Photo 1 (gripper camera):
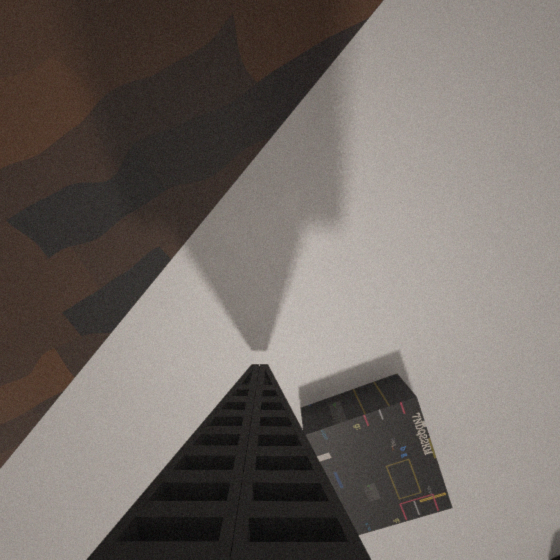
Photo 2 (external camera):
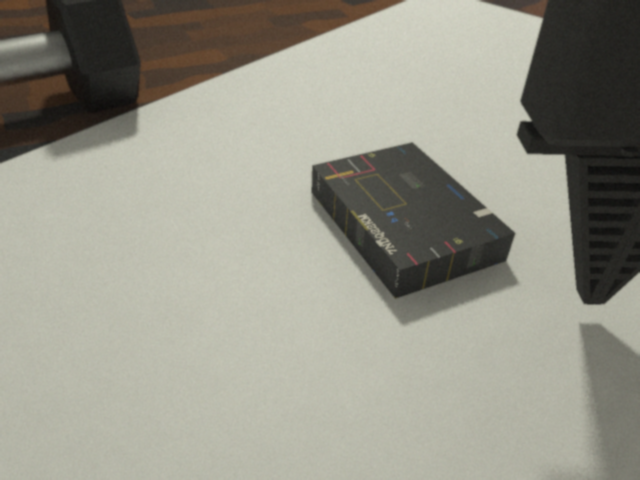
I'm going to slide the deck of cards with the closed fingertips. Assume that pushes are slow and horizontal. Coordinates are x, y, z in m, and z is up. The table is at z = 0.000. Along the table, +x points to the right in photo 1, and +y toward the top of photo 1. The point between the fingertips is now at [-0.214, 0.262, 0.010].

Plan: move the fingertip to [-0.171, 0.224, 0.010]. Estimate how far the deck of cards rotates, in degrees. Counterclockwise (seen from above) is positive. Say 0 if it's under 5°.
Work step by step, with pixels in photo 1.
The push goes from [259, 371] to [339, 432].
In photo 1, it goes mostly right.
The center of mass is at [375, 457].
The push's line passes through the center of mass.
Pushing right, through the center of mass, slides it with almost no turn.
Answer: 0

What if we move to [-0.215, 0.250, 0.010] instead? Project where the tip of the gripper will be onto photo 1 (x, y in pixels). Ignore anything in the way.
[258, 392]

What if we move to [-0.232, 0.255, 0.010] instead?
[224, 382]

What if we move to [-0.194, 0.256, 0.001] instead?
[297, 369]

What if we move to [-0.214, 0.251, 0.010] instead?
[260, 390]
